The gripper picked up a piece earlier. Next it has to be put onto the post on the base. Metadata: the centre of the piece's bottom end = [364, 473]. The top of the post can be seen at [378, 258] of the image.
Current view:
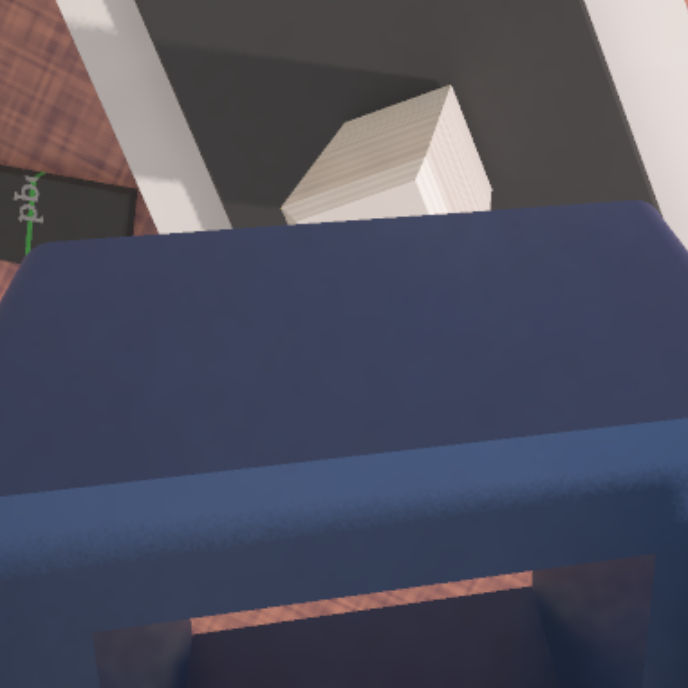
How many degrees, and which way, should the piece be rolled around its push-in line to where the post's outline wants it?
21.2° counterclockwise.

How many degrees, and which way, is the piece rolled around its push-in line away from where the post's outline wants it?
21.2° clockwise.

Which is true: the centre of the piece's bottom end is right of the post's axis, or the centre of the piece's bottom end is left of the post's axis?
right

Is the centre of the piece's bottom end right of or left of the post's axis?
right

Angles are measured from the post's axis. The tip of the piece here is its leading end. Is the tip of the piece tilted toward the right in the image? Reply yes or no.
no

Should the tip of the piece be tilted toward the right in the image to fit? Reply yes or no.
yes

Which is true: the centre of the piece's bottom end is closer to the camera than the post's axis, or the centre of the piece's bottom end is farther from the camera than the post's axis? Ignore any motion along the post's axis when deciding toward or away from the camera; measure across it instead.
closer

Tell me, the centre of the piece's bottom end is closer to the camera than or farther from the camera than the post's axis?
closer

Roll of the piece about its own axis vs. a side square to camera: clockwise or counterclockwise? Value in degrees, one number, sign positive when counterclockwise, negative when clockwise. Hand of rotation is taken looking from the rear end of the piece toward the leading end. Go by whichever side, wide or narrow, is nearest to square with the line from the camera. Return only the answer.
-2.8

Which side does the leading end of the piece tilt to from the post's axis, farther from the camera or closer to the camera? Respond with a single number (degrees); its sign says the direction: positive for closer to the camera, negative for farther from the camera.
4.1

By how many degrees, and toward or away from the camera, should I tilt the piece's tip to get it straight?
4.1 degrees, away from the camera.
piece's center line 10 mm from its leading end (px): [379, 649]
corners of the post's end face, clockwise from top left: [296, 221], [415, 180], [461, 296], [344, 335]
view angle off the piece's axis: 43.8 degrees
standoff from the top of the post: 0.0319 m
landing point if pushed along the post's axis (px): [425, 243]
